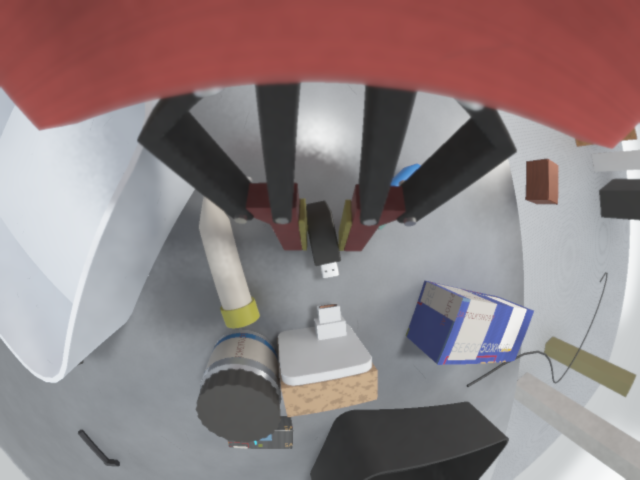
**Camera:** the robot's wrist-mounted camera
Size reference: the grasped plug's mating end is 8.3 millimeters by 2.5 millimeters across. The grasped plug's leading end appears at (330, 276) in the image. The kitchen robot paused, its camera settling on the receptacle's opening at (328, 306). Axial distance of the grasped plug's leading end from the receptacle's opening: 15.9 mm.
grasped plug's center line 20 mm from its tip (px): (322, 237)
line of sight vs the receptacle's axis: 68°
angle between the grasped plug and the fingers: 67°
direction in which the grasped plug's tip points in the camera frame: [0.20, 0.98, 0.05]
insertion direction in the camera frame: [0.09, 0.99, 0.12]
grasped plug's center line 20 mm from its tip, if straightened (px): (327, 237)
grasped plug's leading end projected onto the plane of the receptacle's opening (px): (333, 306)

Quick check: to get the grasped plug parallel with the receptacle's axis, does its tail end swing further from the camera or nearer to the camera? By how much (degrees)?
4° nearer

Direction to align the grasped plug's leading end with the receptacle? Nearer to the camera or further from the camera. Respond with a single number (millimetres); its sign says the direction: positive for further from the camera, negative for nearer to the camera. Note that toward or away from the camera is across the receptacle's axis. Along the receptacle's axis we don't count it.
0.4

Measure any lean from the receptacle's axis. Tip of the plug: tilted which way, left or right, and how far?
6° to the right

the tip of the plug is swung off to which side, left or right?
right

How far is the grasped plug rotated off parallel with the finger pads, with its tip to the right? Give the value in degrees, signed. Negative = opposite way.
12

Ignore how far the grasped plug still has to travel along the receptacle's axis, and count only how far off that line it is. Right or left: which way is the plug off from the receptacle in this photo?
It's off to the right.

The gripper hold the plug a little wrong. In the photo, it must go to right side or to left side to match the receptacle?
Left side

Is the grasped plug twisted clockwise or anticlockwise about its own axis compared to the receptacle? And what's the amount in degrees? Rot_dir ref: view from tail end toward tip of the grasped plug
Unclear from this view: somewhere between 21° clockwise and 8° anticlockwise. I'd look again from closer, or from another side.
